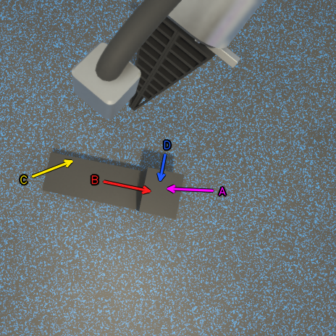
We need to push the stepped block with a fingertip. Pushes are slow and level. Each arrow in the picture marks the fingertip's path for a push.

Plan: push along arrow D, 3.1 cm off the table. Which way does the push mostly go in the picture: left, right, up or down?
down

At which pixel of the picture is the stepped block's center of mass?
[128, 187]

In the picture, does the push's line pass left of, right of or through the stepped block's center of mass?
Right of it

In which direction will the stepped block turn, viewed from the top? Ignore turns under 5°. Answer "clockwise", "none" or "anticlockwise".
clockwise
